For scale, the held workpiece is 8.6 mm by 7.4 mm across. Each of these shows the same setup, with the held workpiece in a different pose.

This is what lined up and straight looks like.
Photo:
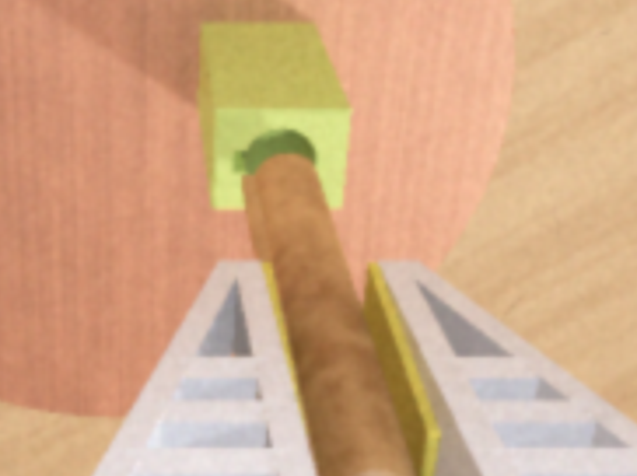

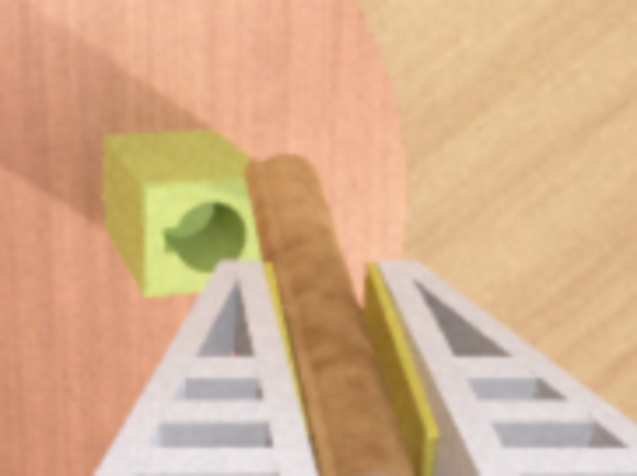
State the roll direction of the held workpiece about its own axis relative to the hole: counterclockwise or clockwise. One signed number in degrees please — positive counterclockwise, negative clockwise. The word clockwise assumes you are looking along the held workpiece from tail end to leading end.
-30

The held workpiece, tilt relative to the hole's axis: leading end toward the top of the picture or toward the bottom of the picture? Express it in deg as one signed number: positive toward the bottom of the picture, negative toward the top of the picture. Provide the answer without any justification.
-15

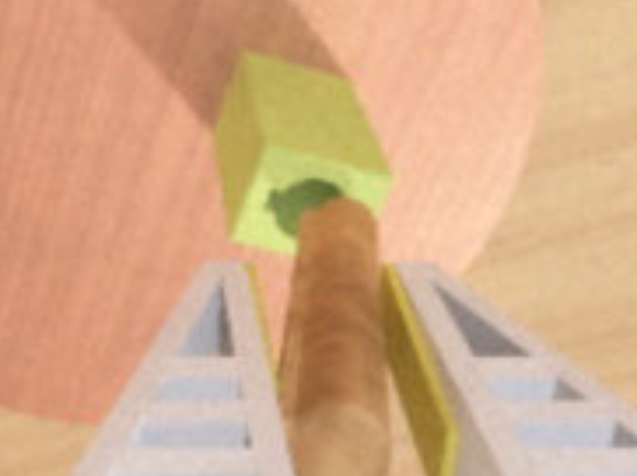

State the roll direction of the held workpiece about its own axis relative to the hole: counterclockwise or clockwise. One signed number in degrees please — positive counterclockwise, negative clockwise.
0

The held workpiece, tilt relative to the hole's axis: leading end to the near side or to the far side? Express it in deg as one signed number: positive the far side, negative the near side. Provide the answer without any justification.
15

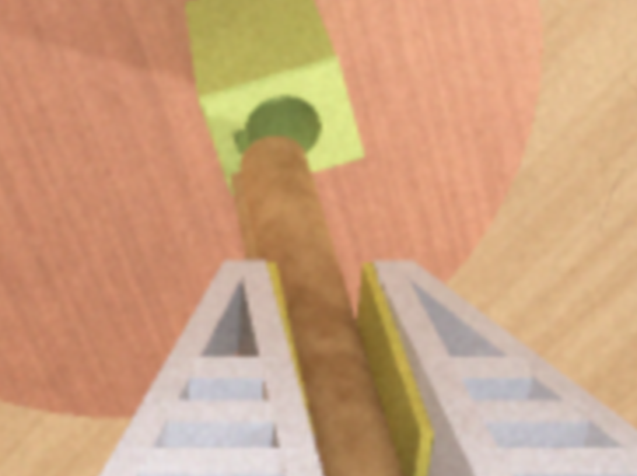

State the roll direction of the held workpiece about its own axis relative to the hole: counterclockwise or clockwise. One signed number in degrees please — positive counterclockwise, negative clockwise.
8

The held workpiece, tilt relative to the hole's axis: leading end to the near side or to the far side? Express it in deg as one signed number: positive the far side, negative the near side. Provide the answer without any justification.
-3

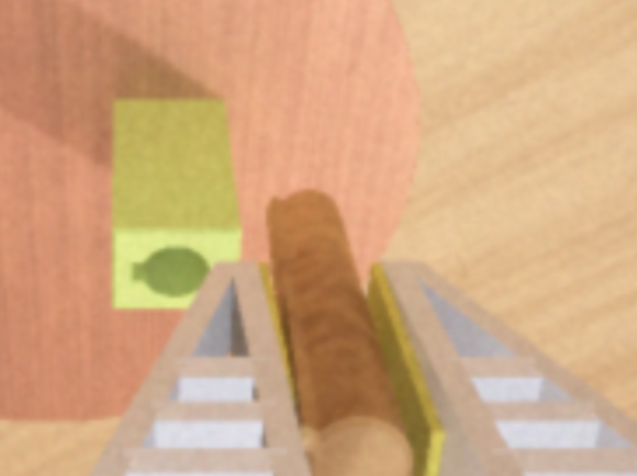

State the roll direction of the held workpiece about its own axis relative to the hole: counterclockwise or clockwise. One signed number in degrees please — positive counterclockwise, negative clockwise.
-23

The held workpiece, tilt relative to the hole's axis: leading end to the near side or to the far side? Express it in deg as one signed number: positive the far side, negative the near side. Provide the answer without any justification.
20

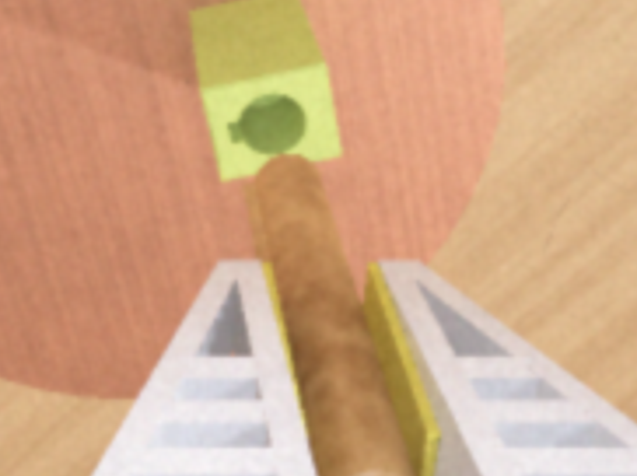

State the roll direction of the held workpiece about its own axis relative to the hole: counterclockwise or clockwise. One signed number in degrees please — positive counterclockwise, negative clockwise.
0

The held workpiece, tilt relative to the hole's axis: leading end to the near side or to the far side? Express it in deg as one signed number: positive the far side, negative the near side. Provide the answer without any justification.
0
